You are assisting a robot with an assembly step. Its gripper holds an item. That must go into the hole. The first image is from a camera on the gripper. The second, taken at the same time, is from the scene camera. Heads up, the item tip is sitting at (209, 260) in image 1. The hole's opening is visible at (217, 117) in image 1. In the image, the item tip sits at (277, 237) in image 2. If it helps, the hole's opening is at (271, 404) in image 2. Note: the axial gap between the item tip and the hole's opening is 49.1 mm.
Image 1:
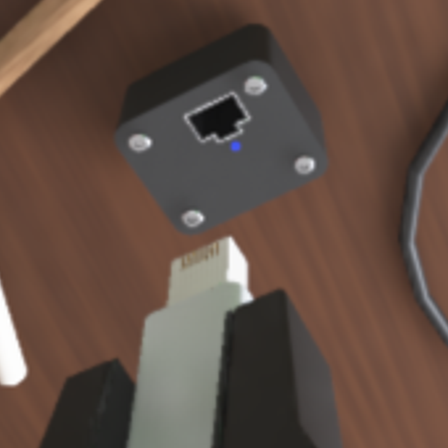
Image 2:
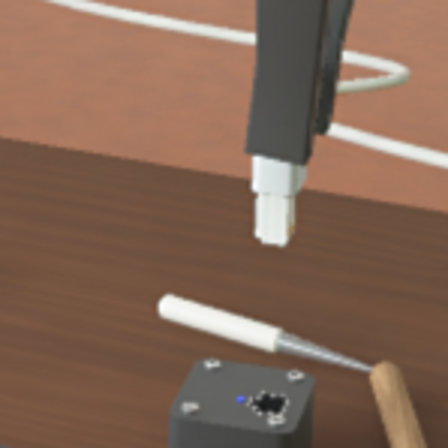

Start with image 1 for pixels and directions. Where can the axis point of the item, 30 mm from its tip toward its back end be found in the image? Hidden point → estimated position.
(202, 392)
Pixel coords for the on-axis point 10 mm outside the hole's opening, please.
(215, 140)
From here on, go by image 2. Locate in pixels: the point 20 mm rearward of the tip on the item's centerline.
(280, 167)
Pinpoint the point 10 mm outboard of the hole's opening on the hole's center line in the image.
(273, 370)
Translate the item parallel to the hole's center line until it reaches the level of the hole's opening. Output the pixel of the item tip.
(269, 403)
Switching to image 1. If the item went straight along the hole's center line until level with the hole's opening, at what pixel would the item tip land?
(217, 120)
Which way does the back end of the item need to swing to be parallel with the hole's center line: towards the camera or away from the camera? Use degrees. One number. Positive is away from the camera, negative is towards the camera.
0
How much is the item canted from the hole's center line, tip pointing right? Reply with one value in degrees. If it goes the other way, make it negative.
0
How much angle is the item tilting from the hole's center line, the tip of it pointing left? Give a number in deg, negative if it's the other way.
0
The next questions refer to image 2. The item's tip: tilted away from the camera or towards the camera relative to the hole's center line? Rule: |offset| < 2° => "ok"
ok
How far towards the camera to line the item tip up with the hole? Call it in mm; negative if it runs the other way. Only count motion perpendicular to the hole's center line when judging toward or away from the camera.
0.5
